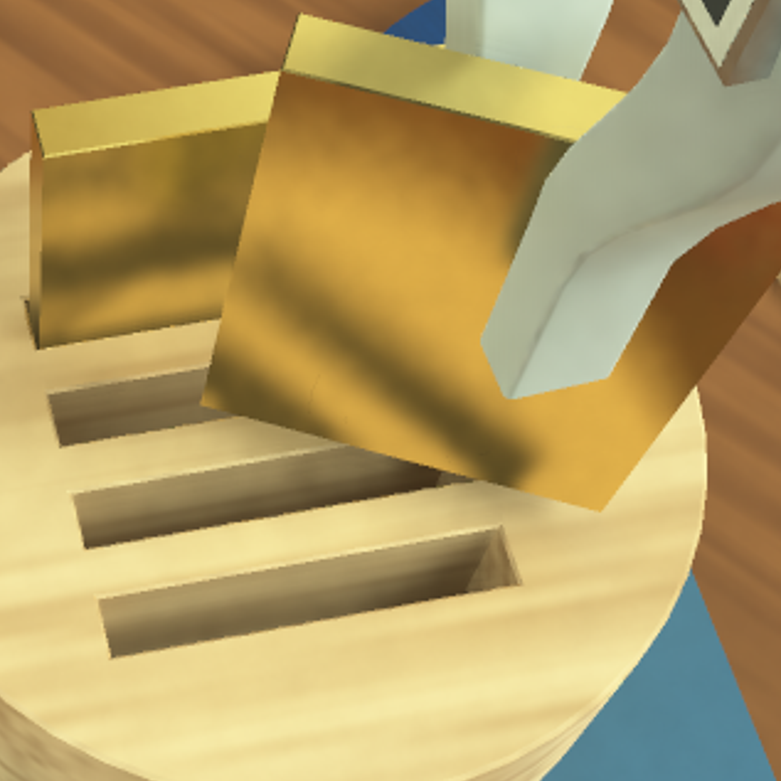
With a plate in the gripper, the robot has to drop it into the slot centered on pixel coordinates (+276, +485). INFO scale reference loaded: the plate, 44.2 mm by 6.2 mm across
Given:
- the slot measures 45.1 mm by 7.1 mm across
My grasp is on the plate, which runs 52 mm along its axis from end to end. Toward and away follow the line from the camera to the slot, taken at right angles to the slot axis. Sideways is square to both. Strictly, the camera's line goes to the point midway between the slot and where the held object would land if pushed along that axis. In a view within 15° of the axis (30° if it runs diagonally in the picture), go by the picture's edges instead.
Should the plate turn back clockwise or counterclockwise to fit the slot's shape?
counterclockwise
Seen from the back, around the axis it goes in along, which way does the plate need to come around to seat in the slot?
Counterclockwise
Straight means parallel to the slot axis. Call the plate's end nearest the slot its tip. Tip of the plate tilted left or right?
Left
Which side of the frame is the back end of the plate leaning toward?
Right
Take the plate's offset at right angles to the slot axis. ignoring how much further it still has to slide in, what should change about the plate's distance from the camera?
make it closer
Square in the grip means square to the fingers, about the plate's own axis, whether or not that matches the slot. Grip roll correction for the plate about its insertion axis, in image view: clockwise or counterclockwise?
counterclockwise
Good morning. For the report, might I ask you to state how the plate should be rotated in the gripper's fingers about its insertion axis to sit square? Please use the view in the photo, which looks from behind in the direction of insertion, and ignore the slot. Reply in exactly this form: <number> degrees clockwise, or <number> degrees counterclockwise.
31 degrees counterclockwise
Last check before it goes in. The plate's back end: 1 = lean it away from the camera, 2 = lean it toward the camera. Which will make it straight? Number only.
1
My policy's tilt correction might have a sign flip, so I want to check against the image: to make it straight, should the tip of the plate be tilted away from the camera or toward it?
The tip should be tilted toward the camera.
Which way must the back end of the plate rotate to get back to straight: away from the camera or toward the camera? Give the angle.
Away from the camera, 2°
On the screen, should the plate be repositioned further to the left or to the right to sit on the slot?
It should be repositioned further to the left.
